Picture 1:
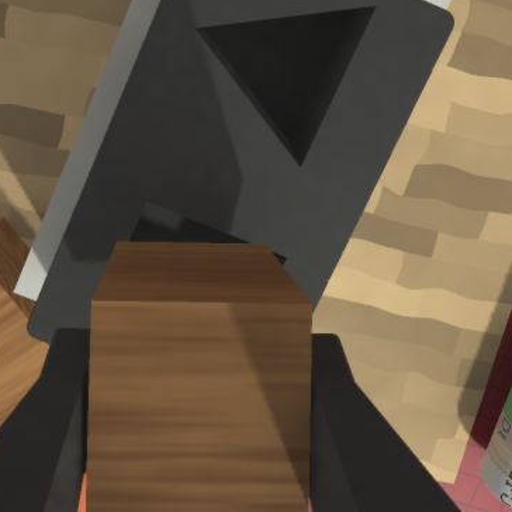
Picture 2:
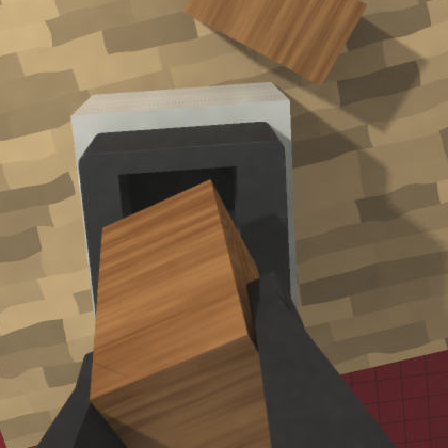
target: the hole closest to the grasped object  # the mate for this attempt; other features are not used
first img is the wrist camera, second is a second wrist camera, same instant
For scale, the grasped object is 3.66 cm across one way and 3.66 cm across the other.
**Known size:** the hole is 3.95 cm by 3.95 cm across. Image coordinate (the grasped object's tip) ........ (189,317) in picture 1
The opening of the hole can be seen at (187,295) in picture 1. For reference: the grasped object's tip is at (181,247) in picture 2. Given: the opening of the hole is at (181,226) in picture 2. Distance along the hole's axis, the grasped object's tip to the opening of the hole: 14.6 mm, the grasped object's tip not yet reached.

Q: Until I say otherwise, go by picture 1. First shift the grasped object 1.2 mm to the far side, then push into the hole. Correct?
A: Not yet. Swing the grasped object's rear end 14° to the far side, pivoting on its leading end. Turn it 21° clockwise, as seen from its rear end. Then make that move, and slide it straight in.

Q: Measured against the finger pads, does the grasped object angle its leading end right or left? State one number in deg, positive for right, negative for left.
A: -1
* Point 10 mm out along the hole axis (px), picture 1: (187,313)
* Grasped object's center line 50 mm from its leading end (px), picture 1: (196,386)
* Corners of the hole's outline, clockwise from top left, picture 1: (146,201), (287,257), (226,383), (90,331)
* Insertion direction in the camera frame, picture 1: [-0.01, -0.21, 0.98]
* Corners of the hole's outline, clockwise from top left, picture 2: (118,174), (236,166), (243,276), (129,284)
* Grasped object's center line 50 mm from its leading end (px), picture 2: (197,372)
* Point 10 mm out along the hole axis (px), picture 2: (181,237)
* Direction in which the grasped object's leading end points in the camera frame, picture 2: [-0.09, -0.42, 0.90]
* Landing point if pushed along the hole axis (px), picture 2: (182,230)
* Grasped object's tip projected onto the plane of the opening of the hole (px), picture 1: (189,290)
